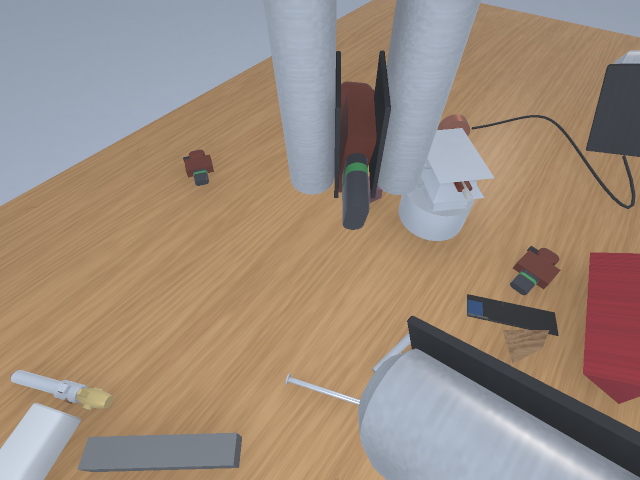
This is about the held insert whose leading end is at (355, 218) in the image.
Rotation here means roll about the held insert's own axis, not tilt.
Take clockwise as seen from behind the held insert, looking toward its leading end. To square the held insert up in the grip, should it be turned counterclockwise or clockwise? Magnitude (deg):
clockwise, 7 degrees

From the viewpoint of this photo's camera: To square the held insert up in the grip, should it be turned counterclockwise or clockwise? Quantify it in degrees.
counterclockwise, 7 degrees
